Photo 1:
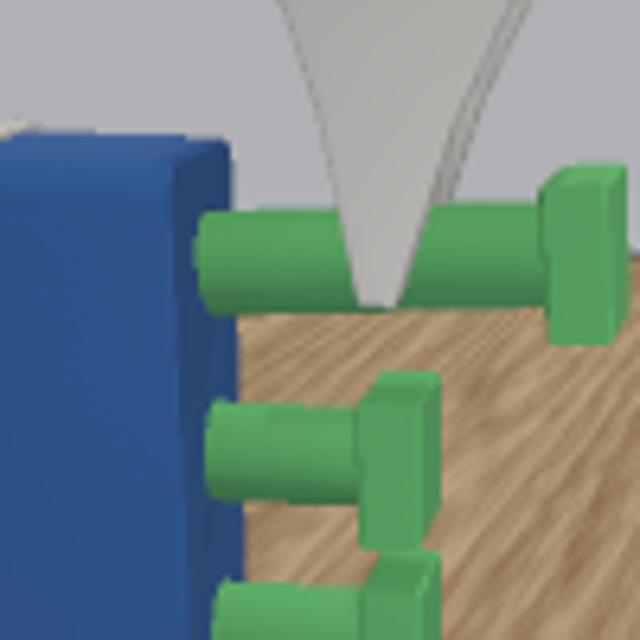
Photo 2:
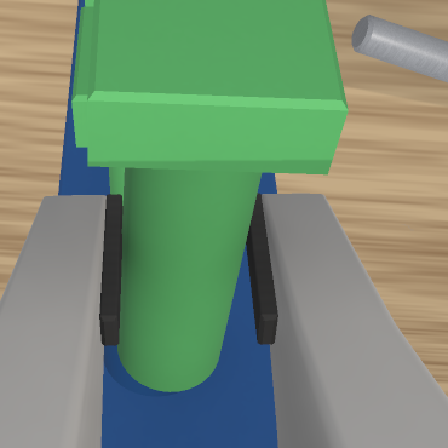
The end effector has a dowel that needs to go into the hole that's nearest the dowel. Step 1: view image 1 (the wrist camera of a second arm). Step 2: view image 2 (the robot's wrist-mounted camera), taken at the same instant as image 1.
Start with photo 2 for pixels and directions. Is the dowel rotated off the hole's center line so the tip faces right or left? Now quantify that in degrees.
left, 4 degrees
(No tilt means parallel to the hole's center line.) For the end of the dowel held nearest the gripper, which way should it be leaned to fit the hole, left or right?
left
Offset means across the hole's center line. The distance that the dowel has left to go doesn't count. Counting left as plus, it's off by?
-1.5 mm
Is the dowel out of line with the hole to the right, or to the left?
right
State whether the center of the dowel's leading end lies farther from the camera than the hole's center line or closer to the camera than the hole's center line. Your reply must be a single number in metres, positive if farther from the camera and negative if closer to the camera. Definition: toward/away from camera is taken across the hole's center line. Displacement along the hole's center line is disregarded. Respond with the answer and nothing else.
0.0001
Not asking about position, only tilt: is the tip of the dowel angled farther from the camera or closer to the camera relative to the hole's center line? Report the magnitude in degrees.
farther, 4 degrees
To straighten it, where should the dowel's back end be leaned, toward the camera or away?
It should be leaned away from the camera.
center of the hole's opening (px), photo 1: (209, 261)
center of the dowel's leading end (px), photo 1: (213, 264)
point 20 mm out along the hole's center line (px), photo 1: (371, 267)
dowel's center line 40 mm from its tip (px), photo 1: (537, 254)
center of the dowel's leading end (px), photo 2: (168, 344)
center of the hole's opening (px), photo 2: (156, 348)
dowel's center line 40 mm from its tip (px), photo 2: (200, 108)
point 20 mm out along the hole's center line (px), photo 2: (155, 240)
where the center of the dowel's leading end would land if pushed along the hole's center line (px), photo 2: (168, 348)
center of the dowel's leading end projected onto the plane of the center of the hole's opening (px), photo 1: (206, 263)
